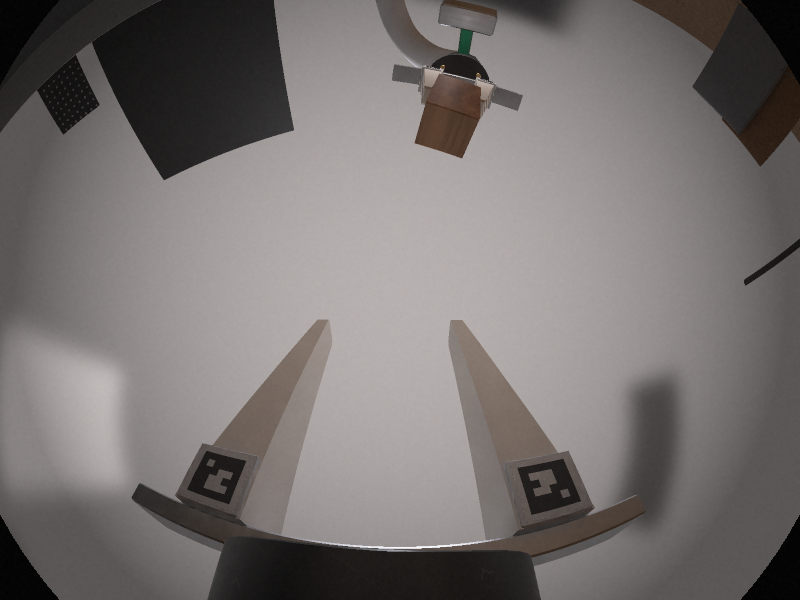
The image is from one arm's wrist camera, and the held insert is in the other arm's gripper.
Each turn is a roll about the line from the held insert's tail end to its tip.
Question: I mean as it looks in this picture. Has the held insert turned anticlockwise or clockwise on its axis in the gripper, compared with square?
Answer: clockwise
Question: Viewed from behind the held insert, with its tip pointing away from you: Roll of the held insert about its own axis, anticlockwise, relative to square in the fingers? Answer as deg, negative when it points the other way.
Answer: 5
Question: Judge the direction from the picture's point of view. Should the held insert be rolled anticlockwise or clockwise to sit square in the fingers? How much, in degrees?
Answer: anticlockwise, 5 deg
